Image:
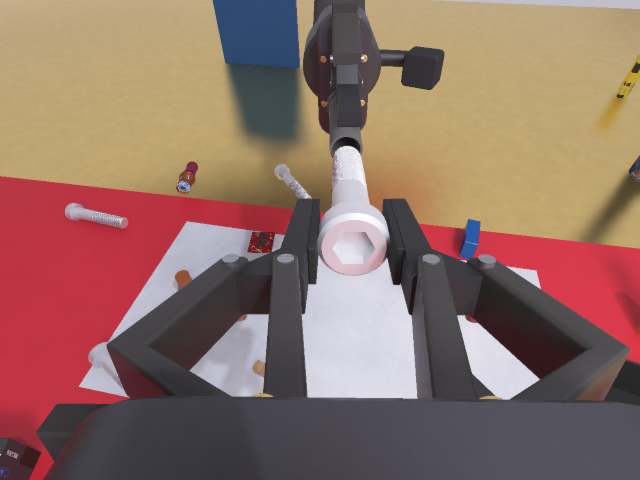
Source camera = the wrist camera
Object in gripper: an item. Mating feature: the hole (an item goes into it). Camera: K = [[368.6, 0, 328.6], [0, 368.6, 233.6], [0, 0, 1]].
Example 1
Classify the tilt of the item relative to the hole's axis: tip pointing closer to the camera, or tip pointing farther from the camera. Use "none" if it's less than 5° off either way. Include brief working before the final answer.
Tip at (347, 159)
50 mm back along its center line: (349, 196)
If it were straight, that would be at (351, 218)
The difference has a component of 19.6 px closer to the camera
At about 1.79 px/mm, that's 19.6 / 1.79 = 10.9 mm
Its back end leans asin(10.9 / 50) = 13° that way, so its tip points farther from the camera
=> farther

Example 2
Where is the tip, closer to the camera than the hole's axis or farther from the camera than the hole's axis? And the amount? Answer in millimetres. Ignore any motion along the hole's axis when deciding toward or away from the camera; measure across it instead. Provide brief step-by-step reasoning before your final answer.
Tip at (347, 159), hole at (346, 150)
Gap along the axis ≈ 10.3 mm
Pushed straight in, it lands at (346, 150)
Its miss has a component of 0.1 px farther from the camera
Scale that way ≈ 1.56 px/mm
Offset = 0.1 / 1.56 = 0.1 mm
=> farther, 0.1 mm
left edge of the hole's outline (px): (332, 151)
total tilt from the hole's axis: 13°
